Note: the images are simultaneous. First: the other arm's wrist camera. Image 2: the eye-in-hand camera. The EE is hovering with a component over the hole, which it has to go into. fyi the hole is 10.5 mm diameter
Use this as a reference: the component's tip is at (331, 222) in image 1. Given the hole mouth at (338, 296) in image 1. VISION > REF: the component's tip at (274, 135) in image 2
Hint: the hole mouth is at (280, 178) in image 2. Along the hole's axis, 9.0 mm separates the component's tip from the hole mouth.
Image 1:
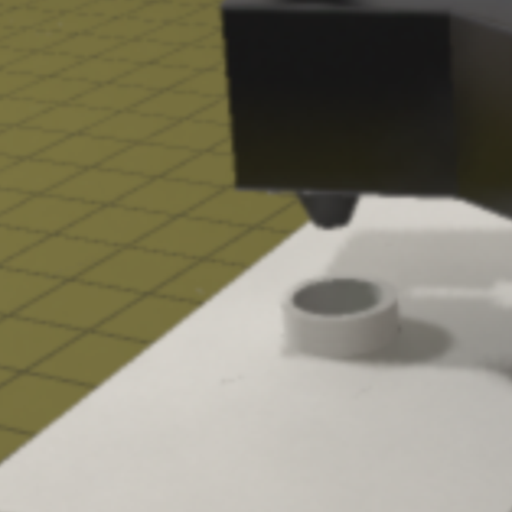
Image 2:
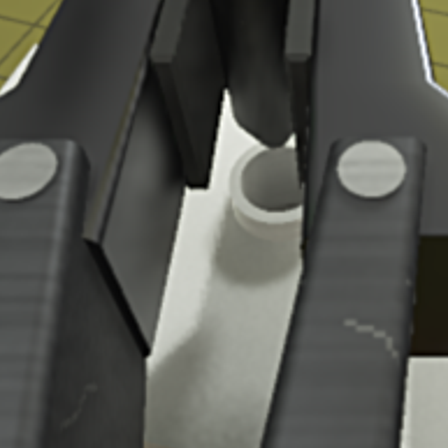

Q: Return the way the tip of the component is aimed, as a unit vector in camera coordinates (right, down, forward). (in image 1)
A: [0.06, 0.95, 0.32]
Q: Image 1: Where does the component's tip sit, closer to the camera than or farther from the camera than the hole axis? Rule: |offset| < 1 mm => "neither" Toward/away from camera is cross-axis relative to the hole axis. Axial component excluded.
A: neither
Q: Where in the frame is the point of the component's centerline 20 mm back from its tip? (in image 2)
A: (257, 17)
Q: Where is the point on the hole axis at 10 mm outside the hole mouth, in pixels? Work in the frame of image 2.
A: (273, 130)
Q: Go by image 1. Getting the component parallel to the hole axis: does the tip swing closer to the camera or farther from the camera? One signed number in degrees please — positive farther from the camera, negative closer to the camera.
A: 0.0
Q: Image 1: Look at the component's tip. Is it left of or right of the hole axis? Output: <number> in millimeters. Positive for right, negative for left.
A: -0.2
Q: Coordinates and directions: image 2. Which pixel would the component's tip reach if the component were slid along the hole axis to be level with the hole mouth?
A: (280, 177)
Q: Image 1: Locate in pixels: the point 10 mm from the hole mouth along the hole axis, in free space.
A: (332, 214)
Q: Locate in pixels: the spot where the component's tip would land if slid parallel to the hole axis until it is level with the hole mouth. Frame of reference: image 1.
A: (337, 296)
